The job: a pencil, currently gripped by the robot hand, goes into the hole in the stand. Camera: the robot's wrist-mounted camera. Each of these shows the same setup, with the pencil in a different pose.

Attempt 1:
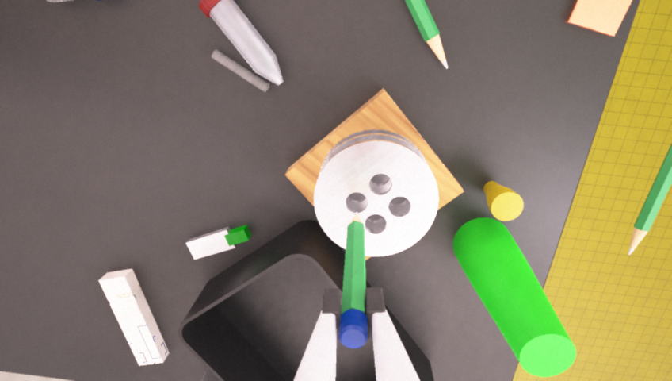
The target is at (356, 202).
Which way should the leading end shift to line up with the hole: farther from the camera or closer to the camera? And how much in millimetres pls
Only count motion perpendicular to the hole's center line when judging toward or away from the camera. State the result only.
2.5 mm closer
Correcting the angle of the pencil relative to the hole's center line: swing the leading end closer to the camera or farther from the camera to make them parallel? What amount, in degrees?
0 deg
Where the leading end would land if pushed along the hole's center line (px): (356, 206)
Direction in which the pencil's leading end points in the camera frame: [0.07, -0.36, 0.93]

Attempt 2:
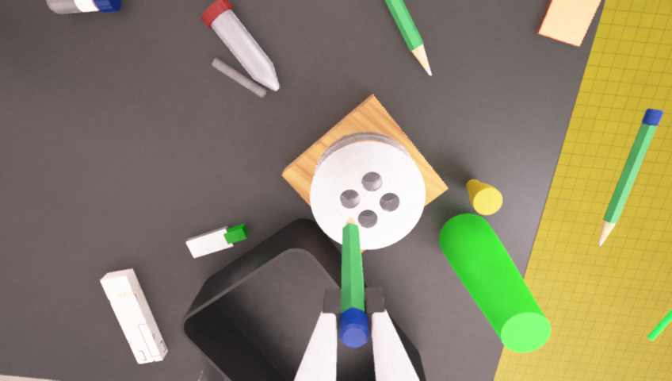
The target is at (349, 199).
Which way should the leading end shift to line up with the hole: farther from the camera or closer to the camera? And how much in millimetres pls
0.0 mm
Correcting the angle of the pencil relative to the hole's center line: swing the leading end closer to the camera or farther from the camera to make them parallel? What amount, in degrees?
0 deg
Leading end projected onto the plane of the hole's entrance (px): (349, 199)
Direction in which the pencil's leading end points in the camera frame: [0.03, -0.34, 0.94]

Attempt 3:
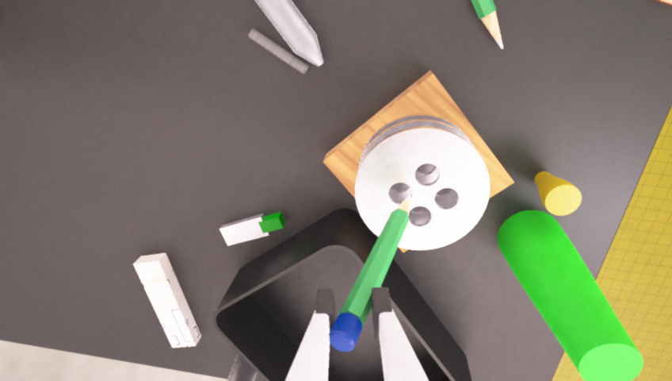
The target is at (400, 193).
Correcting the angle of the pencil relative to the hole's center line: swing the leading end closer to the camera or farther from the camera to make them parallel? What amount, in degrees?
4 deg farther
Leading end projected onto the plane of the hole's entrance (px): (409, 193)
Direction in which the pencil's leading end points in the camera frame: [0.38, -0.47, 0.80]

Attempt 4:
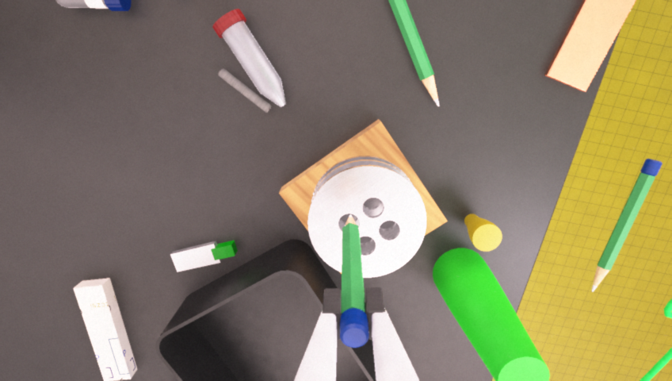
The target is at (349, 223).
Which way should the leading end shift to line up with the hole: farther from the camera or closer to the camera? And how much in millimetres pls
10.6 mm farther
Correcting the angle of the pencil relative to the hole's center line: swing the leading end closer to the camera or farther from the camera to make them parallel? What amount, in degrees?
3 deg farther
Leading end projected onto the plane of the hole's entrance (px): (349, 207)
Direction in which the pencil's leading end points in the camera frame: [0.03, -0.34, 0.94]
